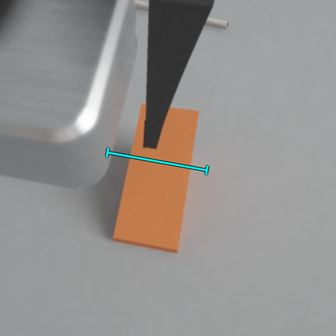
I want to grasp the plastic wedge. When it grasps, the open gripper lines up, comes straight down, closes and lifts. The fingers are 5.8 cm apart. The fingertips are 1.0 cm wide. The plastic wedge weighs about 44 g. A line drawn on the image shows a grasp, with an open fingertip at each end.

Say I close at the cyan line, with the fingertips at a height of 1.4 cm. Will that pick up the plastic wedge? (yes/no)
yes
